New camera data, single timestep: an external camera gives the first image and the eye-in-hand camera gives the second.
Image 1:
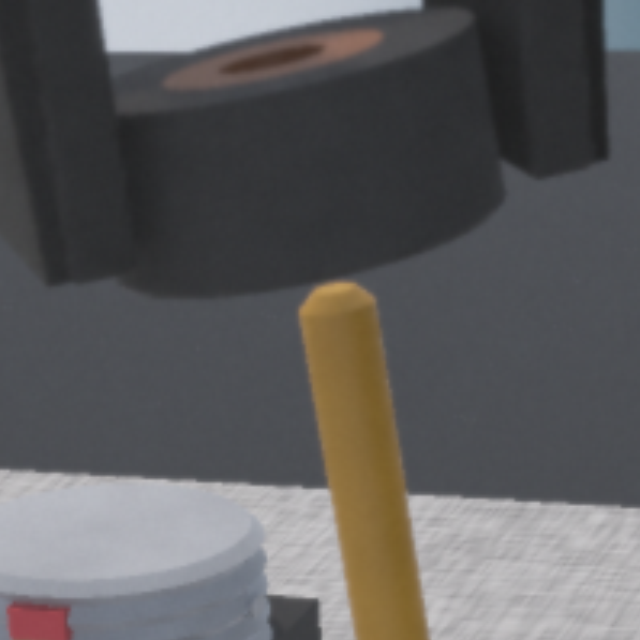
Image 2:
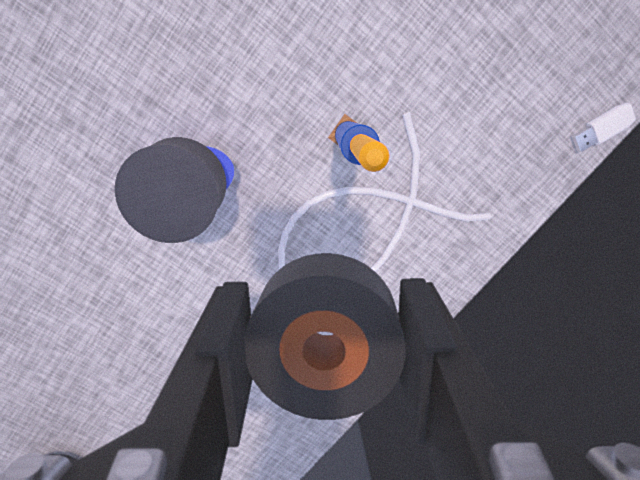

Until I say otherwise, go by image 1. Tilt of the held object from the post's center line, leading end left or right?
Right
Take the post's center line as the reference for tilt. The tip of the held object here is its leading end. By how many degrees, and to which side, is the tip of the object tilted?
2° to the right
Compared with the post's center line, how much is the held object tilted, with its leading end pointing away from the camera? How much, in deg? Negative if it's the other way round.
0
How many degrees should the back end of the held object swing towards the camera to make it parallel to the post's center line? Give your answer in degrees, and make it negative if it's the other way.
0
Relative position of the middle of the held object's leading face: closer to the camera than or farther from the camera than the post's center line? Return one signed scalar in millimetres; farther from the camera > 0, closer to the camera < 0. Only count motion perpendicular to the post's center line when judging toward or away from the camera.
-45.1
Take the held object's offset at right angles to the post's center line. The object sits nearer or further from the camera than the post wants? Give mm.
Nearer, 45.1 mm.
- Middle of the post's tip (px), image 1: (334, 288)
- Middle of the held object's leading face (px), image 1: (309, 240)
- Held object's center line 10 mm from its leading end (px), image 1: (288, 140)
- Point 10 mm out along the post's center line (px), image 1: (320, 202)
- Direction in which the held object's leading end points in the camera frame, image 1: [0.22, 0.92, 0.33]
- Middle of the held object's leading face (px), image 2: (326, 318)
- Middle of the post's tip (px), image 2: (374, 157)
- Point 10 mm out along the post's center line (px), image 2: (379, 160)
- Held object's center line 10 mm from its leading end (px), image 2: (325, 335)
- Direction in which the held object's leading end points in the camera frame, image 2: [0.05, -0.27, 0.96]
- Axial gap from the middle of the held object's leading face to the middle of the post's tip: 15.1 mm
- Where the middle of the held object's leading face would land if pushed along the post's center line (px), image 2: (326, 296)
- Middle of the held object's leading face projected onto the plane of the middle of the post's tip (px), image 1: (334, 389)
